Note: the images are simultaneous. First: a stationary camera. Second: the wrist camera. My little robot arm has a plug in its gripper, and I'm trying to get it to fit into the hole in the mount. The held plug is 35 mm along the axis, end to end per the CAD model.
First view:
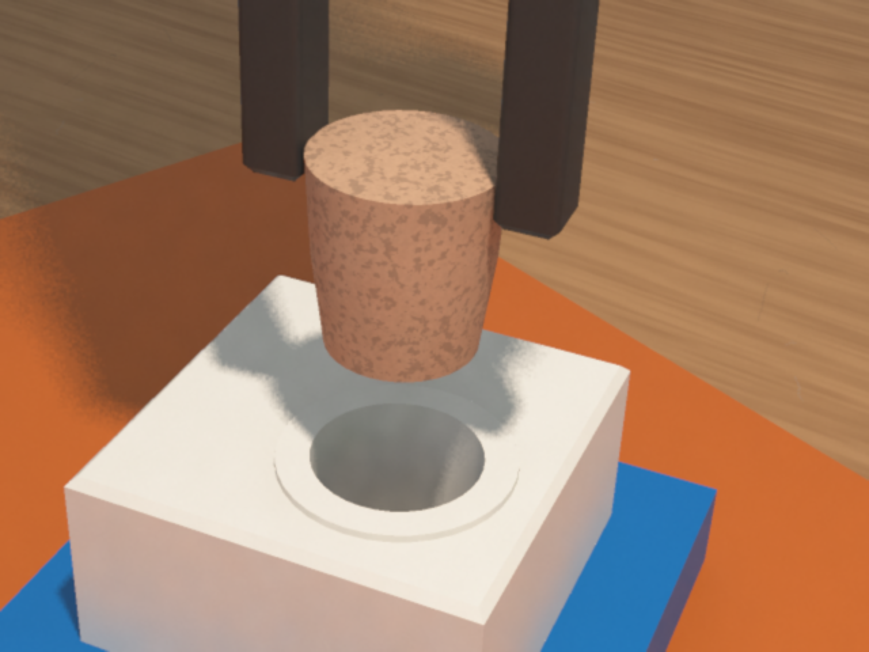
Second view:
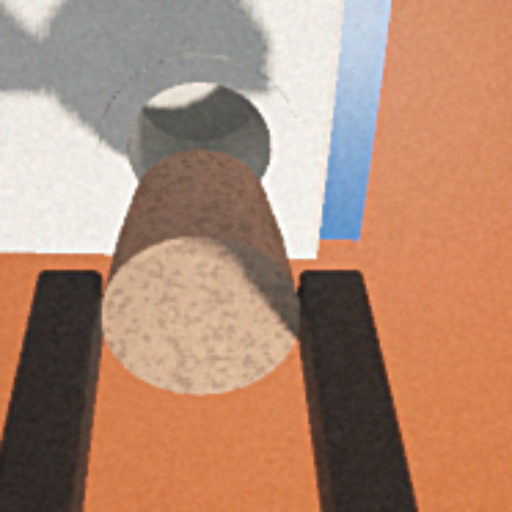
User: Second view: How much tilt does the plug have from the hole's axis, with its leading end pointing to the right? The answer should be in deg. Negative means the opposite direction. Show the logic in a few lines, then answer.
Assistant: Leading end at (199, 210)
30 mm back along its center line: (200, 302)
If it were straight, that would be at (200, 302)
The difference has a component of 0.0 px to the left
At about 5.89 px/mm, that's 0.0 / 5.89 = 0.0 mm
Its tail end leans asin(0.0 / 30) = 0° that way
Answer: 0
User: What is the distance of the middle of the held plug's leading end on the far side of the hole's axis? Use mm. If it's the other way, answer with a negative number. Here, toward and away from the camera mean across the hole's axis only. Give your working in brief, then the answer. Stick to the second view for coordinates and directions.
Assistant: The second view: leading end at (199, 210), hole at (199, 149)
The first view: leading end at (401, 337), hole at (397, 455)
Let g be the gap along the axis, d the offset away from the second view's camera, and s the offset to the right in the second view
s ≈ 0.0 mm
In the second view it looks 12.1 mm out along the axis: 0.46 g + 0.89 d = 12.1
In the first view it looks 20.2 mm out along the axis: 0.79 g - 0.57 d - 0.22 s = 20.2
Solving: g = 25.8 mm, d = 0.3 mm
Answer: +0.3
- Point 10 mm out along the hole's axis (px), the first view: (399, 410)
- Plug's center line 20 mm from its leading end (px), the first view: (404, 236)
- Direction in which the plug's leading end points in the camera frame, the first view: [-0.04, 0.84, 0.54]
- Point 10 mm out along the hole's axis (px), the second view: (199, 171)
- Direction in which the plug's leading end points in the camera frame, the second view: [0.00, -0.58, 0.81]
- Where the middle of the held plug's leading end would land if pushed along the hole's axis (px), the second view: (199, 150)
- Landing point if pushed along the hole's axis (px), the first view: (397, 455)
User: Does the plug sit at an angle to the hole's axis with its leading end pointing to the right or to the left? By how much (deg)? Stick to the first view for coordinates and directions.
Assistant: 0°
